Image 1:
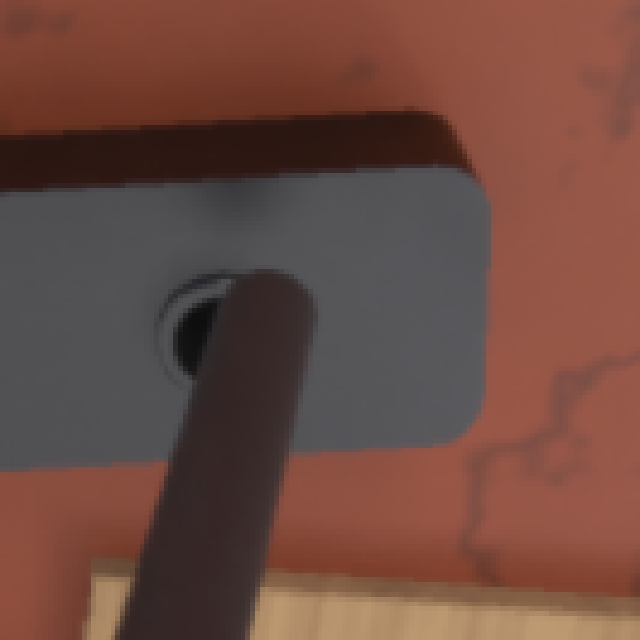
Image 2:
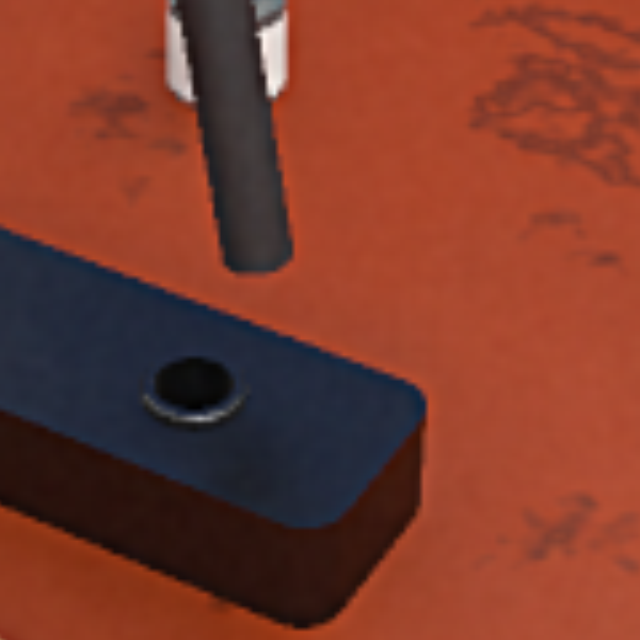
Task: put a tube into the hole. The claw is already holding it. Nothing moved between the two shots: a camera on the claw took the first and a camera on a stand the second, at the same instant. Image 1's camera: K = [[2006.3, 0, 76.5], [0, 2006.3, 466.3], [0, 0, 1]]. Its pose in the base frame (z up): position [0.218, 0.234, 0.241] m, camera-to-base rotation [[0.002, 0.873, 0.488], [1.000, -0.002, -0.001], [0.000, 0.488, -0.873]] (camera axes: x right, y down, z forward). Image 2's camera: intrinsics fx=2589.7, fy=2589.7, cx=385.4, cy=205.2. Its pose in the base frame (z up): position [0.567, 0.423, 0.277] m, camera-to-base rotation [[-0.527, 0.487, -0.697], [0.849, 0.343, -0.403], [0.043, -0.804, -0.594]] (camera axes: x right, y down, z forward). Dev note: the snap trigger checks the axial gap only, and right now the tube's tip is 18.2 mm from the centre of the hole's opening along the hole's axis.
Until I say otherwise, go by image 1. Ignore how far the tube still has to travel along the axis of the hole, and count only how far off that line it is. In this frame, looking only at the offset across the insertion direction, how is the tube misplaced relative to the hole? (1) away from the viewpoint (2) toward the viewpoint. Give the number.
2
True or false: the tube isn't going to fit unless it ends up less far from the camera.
False
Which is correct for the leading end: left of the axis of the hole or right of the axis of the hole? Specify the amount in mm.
5.6 mm right
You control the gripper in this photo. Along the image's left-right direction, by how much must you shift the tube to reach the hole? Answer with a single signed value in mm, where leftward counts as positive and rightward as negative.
+5.6 mm
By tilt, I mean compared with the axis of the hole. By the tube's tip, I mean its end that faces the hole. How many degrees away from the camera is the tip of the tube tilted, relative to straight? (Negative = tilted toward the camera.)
2°
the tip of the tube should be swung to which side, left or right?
left
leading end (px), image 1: (267,315)
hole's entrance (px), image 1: (222,342)
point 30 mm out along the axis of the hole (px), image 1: (240,463)
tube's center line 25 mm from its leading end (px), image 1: (239,419)
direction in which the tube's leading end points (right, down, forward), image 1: [0.19, -0.48, 0.86]
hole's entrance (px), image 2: (193,383)
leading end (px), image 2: (258,256)
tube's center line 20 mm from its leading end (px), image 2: (238,140)
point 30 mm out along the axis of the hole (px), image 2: (193,224)
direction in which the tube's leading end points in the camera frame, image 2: [0.12, 0.86, 0.50]
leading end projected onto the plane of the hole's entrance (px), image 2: (256,350)
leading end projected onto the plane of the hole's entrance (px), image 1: (254,250)
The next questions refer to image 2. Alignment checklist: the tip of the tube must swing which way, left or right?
left
